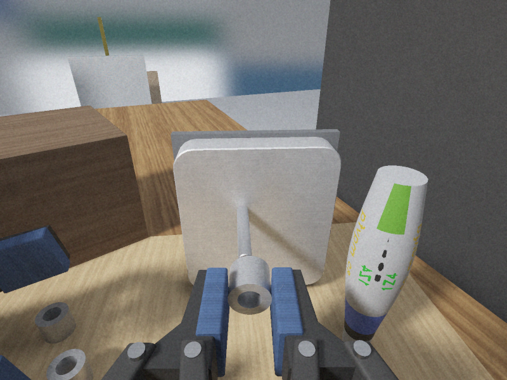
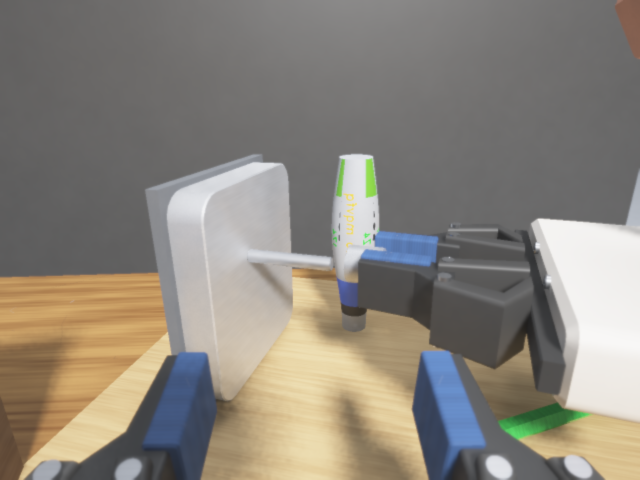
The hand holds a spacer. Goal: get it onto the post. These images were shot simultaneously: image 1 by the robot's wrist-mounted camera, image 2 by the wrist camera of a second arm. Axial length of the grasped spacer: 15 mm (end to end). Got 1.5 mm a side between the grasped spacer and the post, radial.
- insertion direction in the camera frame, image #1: [-0.07, -0.48, 0.87]
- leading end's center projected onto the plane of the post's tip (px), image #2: x=332, y=261
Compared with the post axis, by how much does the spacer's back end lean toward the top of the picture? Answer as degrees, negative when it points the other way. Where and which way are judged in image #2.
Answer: -1.1
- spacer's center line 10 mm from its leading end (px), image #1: x=249, y=289
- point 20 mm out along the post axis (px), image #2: x=376, y=269
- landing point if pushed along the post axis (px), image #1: x=248, y=258
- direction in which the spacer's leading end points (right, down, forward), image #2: [-0.94, -0.10, 0.33]
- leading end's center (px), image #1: x=249, y=270
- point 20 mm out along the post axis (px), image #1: x=247, y=296
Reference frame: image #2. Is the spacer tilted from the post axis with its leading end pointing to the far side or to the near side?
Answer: far side
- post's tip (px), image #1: x=245, y=259
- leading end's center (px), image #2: x=349, y=262
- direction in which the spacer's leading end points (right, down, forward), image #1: [-0.01, -0.48, 0.88]
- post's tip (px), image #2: x=332, y=264
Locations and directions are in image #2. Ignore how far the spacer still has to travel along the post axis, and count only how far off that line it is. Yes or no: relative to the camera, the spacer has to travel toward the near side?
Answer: Yes
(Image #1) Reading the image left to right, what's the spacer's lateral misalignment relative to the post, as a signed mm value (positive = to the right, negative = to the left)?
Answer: +1.6 mm
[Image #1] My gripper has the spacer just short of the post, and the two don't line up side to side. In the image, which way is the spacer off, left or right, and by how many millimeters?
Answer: Right, 1.6 mm
